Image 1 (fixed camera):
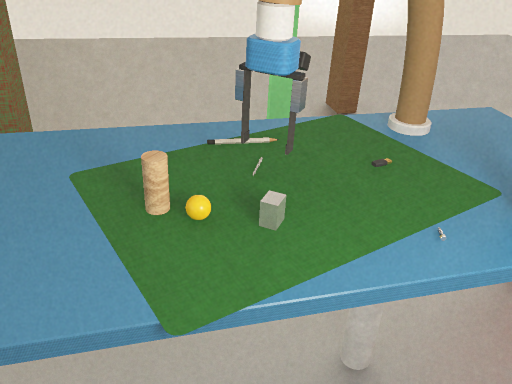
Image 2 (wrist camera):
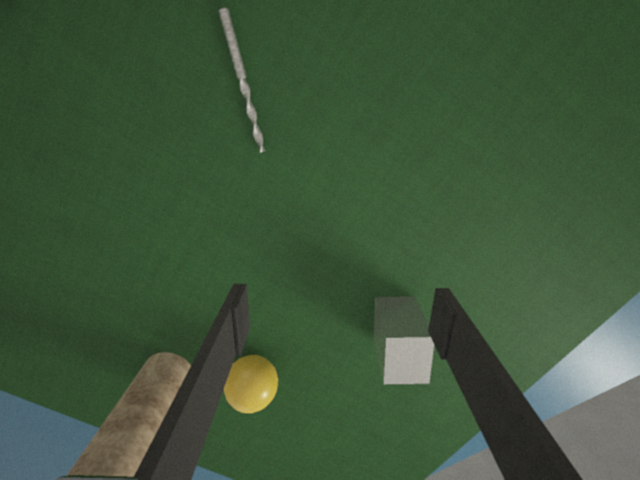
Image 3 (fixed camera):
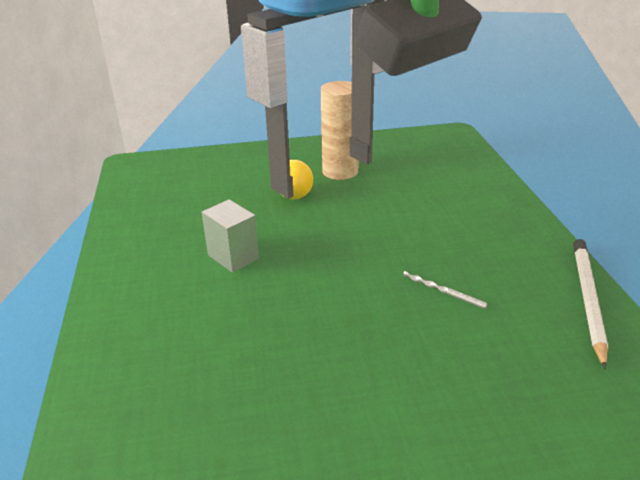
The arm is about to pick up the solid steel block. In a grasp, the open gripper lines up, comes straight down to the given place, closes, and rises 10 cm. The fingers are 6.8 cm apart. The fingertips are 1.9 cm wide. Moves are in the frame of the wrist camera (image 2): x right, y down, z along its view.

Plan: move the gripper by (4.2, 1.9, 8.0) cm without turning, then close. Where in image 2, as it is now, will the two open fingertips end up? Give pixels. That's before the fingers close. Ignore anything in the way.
(344, 309) and (454, 311)

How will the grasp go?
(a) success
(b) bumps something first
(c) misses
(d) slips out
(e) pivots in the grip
a

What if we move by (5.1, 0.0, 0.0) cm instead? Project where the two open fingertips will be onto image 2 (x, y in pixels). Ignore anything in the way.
(386, 306) and (568, 309)

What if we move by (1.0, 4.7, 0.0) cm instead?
(275, 431) and (458, 435)

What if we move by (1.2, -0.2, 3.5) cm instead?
(290, 286) and (431, 289)

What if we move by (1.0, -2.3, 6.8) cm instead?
(291, 243) and (407, 245)
